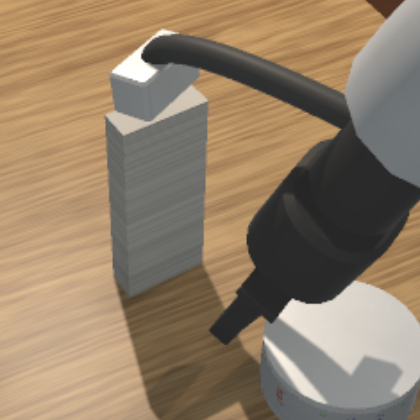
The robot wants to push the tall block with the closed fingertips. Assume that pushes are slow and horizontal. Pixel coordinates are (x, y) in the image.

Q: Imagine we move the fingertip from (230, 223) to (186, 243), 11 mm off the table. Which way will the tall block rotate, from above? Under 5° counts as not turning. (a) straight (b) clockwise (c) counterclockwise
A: a
